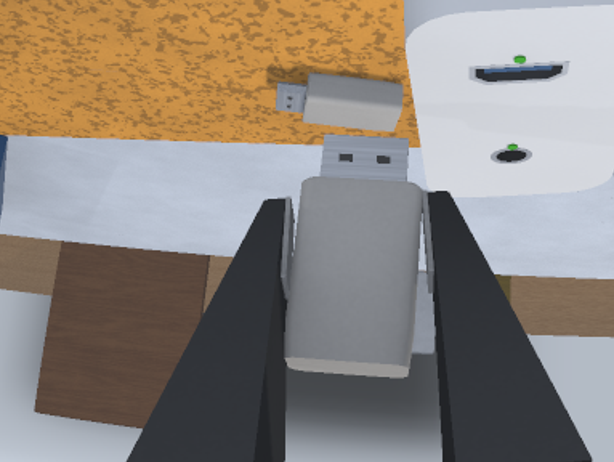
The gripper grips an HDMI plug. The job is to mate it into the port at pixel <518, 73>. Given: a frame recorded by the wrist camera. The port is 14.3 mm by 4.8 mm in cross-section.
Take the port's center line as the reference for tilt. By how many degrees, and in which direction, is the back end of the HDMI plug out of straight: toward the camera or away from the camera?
4°, toward the camera
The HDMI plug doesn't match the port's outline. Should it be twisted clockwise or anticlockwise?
anticlockwise
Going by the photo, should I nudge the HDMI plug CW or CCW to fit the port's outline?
Nudge it 5° CCW.
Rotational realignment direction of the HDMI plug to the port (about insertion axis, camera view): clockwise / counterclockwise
counterclockwise
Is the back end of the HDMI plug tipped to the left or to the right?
left
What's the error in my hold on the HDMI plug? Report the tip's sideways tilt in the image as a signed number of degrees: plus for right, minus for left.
4°
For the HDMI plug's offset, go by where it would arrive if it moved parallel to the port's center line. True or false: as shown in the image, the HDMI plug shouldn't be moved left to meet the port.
True
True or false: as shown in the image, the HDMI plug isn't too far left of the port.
False
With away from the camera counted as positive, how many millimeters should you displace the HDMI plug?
-6.6 mm
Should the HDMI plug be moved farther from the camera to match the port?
No
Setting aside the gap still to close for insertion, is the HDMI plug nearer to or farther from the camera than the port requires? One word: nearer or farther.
farther
